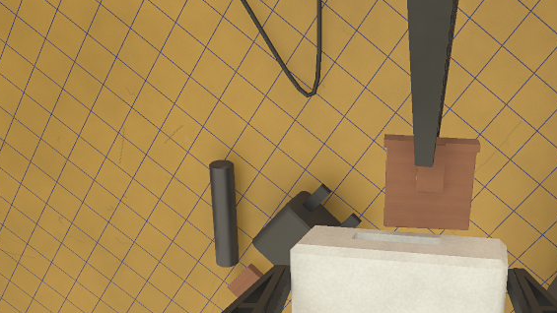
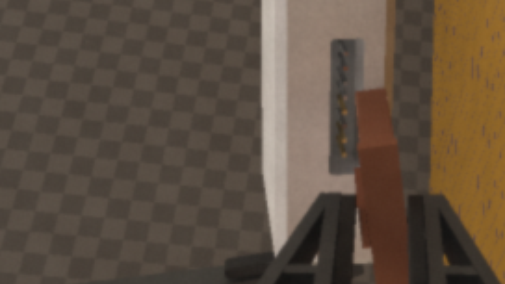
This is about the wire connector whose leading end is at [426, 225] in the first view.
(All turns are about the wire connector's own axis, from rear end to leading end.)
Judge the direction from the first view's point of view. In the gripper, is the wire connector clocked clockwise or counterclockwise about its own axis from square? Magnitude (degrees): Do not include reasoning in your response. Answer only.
counterclockwise, 7.6°

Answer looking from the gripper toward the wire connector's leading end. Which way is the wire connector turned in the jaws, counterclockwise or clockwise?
counterclockwise

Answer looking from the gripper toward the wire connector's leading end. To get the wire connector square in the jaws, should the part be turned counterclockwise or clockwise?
clockwise

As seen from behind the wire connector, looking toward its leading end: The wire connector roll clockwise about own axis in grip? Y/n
no
